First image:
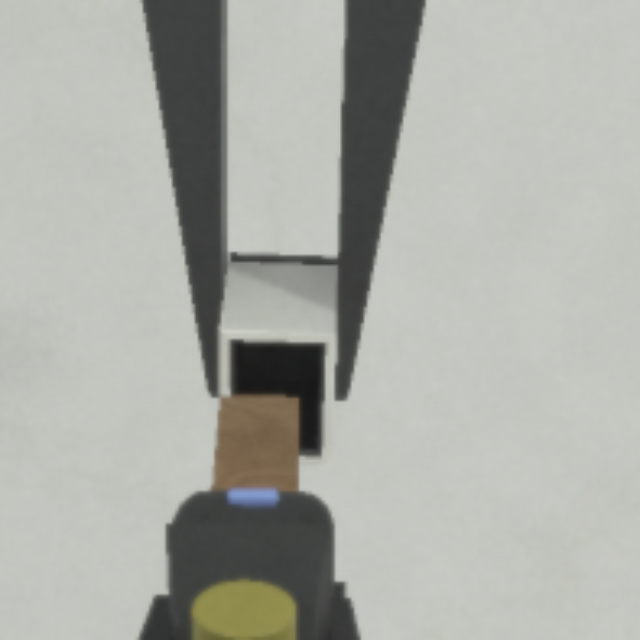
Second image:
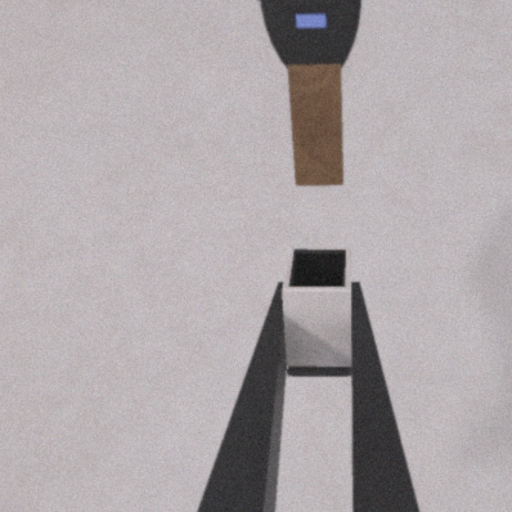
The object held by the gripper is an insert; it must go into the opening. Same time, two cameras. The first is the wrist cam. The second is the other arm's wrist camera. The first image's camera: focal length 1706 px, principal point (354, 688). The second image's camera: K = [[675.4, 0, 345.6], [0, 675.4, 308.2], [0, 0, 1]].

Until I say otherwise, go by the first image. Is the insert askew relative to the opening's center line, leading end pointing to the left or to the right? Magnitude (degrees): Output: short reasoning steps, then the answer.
Leading end at (260, 446)
30 mm back along its center line: (254, 577)
If it were straight, that would be at (249, 585)
The difference has a component of 4.7 px to the right
At about 9.23 px/mm, that's 4.7 / 9.23 = 0.5 mm
Its rear end leans asin(0.5 / 30) = 1° that way, so its leading end points to the left
Answer: 1 degree left
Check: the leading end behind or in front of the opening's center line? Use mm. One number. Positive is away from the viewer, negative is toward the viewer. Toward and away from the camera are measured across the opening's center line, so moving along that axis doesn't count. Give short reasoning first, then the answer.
The first image: leading end at (260, 446), opening at (277, 399)
The second image: leading end at (320, 171), opening at (318, 267)
Let g be the gap along the axis, d the offset away from the first image's camera, and s the offset to the right in the first image
s ≈ -1.7 mm
In the first image it looks 5.8 mm out along the axis: 0.48 g + 0.88 d + 0.01 s = 5.8
In the second image it looks 19.7 mm out along the axis: 0.86 g + 0.5 d + 0.05 s = 19.7
Solving: g = 28.1 mm, d = -8.7 mm
Answer: -8.7
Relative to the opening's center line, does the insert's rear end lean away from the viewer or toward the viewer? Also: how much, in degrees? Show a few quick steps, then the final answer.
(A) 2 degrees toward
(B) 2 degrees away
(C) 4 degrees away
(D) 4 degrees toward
If it were straight, the insert would be seen about 30° from end-on
It's seen about 28° from end-on
Its rear end leans 30 - 28 = 2° toward the viewer, so its leading end points away from the viewer
Answer: A
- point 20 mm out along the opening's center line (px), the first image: (272, 474)
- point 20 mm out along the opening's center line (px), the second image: (316, 189)
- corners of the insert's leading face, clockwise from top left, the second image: (299, 158), (342, 157), (342, 185), (296, 186)
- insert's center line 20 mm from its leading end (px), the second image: (316, 73)
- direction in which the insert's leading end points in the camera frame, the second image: [0.02, 0.81, 0.58]
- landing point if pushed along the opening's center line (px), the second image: (322, 286)
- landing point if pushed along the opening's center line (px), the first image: (268, 343)
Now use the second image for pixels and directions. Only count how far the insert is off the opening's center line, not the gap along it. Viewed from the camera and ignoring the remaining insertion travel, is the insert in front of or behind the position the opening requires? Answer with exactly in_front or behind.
in_front
